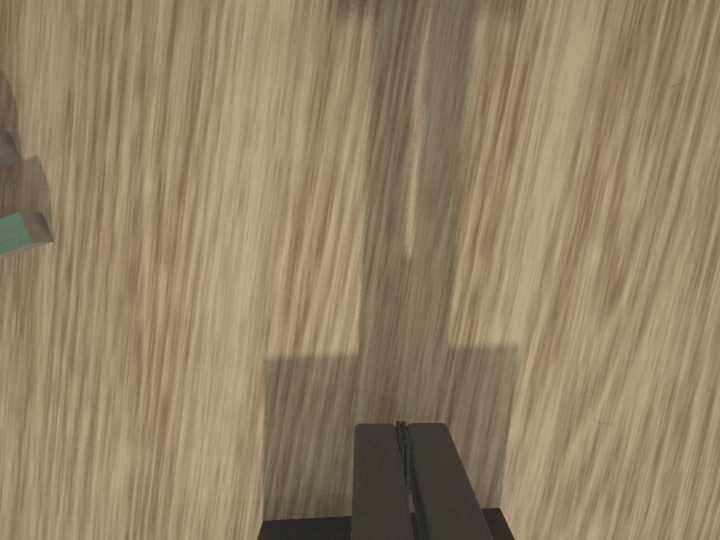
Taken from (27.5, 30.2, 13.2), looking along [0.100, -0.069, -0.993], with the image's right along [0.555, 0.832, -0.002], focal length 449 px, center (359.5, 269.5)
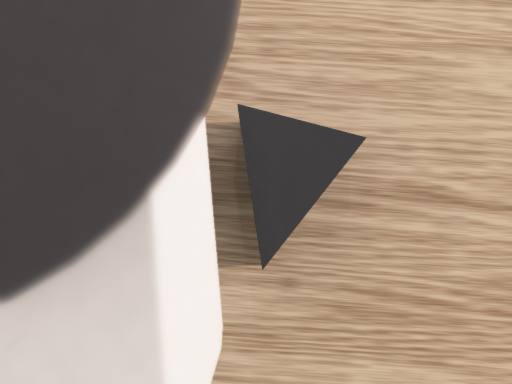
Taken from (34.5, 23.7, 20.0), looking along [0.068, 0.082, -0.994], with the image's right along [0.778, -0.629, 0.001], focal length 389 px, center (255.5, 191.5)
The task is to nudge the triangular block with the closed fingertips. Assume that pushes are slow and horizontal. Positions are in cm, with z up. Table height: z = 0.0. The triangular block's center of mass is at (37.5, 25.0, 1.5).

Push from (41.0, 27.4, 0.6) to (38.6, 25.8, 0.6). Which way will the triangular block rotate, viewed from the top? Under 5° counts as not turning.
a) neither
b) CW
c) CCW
a
